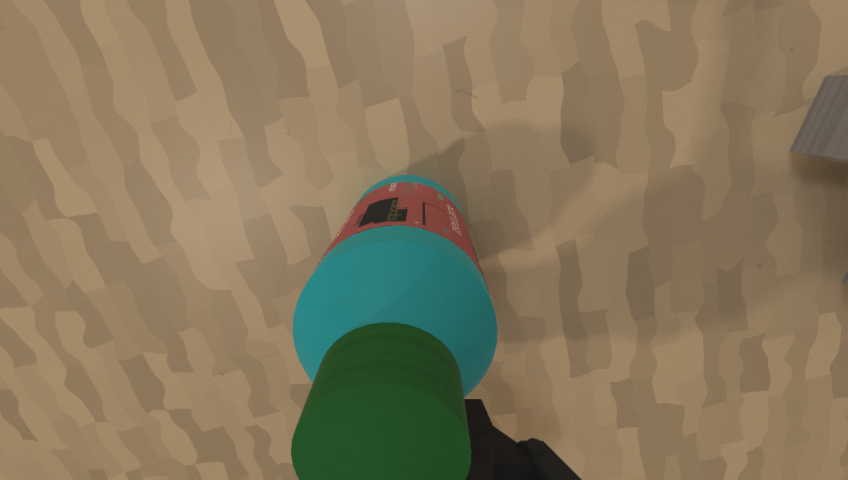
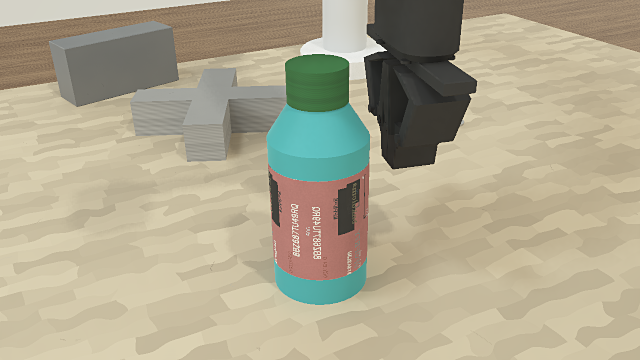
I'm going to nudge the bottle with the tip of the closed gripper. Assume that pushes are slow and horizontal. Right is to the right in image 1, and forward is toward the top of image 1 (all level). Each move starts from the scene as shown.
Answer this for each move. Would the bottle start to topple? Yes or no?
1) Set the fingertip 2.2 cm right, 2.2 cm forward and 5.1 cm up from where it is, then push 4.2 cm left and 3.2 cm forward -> Yes
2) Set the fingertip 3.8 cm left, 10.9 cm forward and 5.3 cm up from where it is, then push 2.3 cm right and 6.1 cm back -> Yes
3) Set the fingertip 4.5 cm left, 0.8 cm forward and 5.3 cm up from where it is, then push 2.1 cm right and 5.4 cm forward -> Yes
